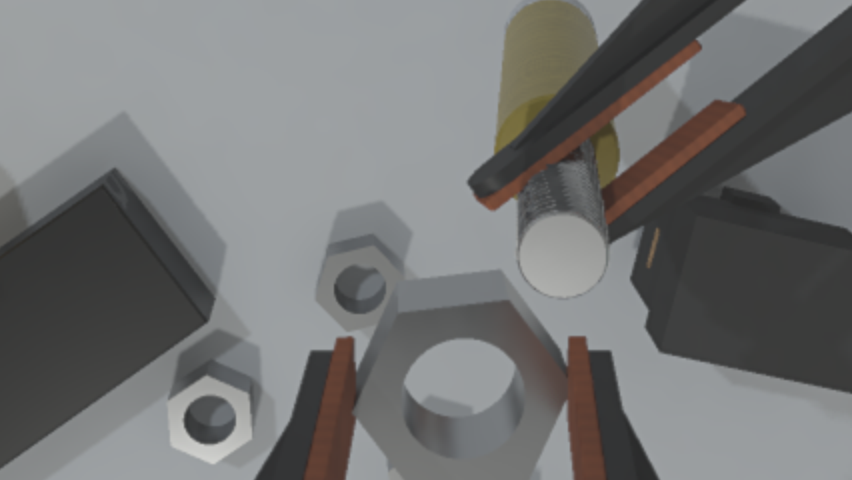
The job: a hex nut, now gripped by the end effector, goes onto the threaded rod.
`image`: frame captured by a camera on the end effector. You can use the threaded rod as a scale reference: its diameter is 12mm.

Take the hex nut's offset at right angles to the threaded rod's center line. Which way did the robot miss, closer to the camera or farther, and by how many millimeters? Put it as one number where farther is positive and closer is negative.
+2.7 mm

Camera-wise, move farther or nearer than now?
Nearer

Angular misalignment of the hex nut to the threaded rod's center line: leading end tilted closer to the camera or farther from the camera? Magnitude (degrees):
5° farther

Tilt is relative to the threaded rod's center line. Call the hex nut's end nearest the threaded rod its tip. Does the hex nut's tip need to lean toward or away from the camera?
It needs to lean toward the camera.

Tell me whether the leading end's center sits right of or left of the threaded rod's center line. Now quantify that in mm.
11.7 mm left

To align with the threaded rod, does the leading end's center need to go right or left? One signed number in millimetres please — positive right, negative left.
11.7

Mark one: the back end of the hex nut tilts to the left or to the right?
right
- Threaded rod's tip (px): (562, 256)
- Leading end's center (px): (458, 361)
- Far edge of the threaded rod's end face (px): (561, 299)
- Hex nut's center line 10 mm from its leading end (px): (463, 398)
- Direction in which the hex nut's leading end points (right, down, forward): [-0.07, -0.09, 0.99]
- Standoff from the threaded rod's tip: 24.2 mm
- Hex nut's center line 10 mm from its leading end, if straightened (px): (452, 406)
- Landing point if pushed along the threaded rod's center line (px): (468, 273)
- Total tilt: 8°
